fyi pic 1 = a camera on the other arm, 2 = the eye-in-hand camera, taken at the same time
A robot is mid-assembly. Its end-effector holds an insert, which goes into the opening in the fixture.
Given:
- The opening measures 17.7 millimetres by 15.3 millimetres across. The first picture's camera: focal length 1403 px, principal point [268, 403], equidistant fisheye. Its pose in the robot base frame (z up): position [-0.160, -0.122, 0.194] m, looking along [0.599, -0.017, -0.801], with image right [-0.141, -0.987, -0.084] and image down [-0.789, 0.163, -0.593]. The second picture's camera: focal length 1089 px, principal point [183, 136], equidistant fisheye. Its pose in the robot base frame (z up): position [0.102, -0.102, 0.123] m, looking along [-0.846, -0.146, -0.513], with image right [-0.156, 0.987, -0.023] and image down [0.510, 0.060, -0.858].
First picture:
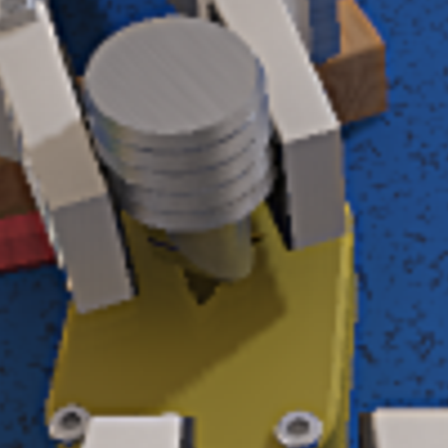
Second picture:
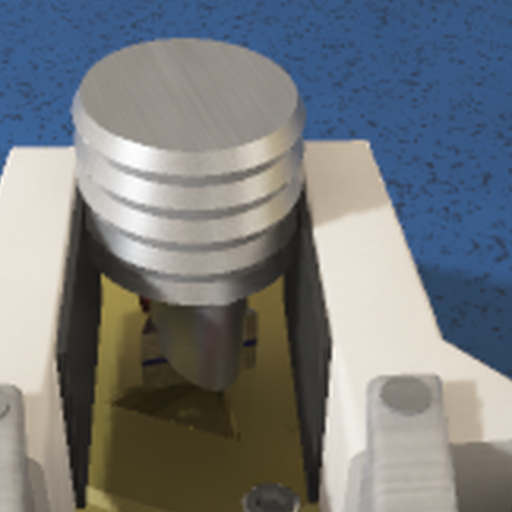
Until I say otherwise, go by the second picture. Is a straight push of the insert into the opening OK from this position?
Not yet. Turn the insert 38 deg clockwise, as seen from its upper end. Move the insert 1 mm left and 3 mm closer to the camera. Then slide it straight in.
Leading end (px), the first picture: [205, 254]
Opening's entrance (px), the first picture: [208, 257]
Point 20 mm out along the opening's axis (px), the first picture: [193, 172]
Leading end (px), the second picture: [190, 359]
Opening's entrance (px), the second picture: [186, 393]
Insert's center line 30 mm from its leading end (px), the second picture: [188, 164]
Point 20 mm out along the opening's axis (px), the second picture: [182, 274]
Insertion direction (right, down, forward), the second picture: [0.02, 0.86, 0.51]
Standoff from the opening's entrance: 4 mm
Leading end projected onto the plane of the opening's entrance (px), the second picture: [191, 379]
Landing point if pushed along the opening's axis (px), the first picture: [208, 269]
